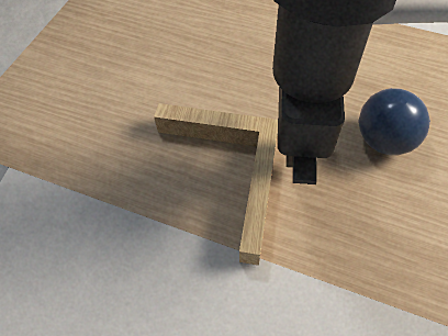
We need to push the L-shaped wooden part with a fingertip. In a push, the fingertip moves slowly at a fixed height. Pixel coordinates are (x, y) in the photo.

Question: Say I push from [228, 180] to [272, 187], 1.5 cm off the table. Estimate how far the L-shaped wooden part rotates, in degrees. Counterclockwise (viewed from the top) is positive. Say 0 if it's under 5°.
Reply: 11
